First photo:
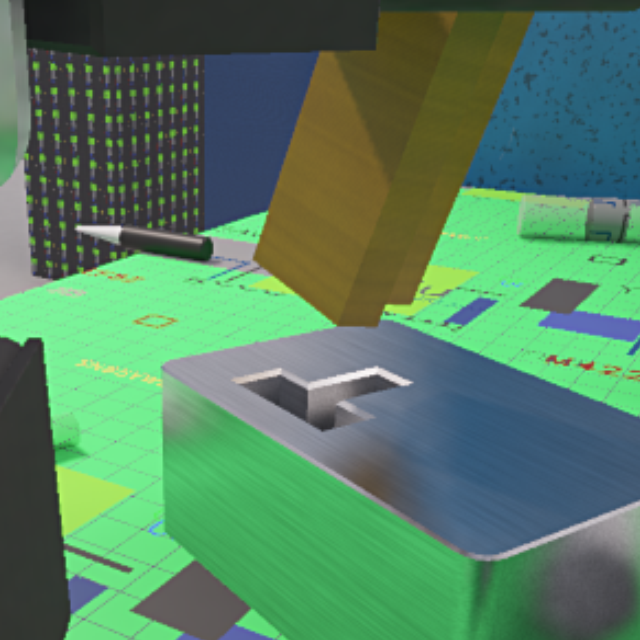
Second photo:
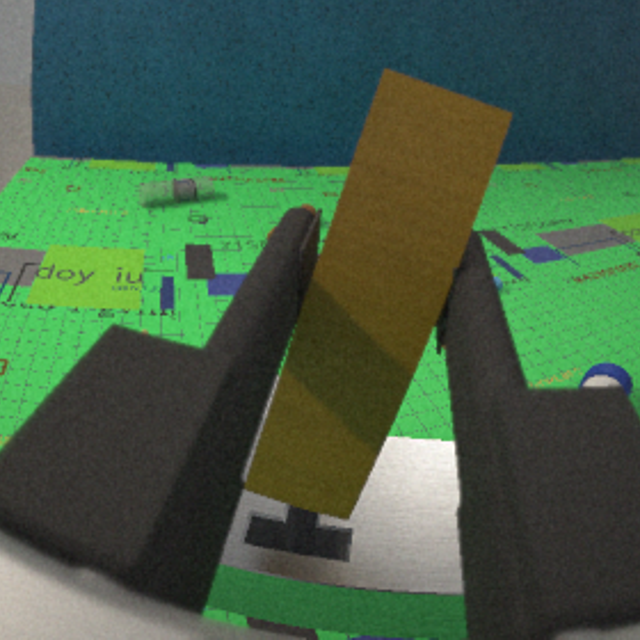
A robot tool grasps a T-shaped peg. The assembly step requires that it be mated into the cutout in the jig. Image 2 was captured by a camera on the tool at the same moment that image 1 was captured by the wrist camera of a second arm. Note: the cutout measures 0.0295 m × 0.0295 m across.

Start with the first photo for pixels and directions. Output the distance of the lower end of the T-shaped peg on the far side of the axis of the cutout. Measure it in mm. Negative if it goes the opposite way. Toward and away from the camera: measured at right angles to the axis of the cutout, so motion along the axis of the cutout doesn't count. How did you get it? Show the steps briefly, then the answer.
The first photo: tip at (347, 294), cutout at (336, 388)
The second photo: tip at (302, 474), cutout at (302, 514)
Let g be the gap along the axis, d the offset away from the first photo's camera, and s the offset to the right in the first photo
s ≈ 1.0 mm
In the first photo it looks 18.8 mm out along the axis: 0.93 g + 0.36 d = 18.8
In the second photo it looks 0.0 mm across the axis (right is positive): -0.66 d + 0.75 s = 0.0
Solving: g = 19.8 mm, d = 1.1 mm
Answer: 1.1
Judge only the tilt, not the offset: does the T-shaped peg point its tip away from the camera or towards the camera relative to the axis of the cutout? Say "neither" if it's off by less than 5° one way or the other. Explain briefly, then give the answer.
If it were straight, the T-shaped peg would be seen about 74° from end-on
It's seen about 73° from end-on
Its top leans 74 - 73 = 1° towards the camera, so its tip points away from the camera
Answer: neither
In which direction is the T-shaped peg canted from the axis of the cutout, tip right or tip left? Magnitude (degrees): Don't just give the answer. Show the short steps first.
Tip at (347, 294)
50 mm back along its center line: (448, 32)
If it were straight, that would be at (366, 17)
The difference has a component of 82.6 px right
At about 5.81 px/mm, that's 82.6 / 5.81 = 14.2 mm
Its top leans asin(14.2 / 50) = 16° that way, so its tip points left
Answer: 16° left
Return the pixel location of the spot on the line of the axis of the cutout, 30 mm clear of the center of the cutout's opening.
(345, 243)
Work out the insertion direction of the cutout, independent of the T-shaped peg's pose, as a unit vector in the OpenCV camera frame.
[-0.01, 0.90, 0.43]
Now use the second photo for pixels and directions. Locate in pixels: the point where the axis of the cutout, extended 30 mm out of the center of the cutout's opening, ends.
(302, 457)
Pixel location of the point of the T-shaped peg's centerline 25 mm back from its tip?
(326, 412)
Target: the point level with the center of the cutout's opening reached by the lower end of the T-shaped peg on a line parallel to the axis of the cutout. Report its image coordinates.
(302, 510)
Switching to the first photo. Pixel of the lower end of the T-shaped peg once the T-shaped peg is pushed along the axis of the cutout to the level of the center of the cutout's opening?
(341, 387)
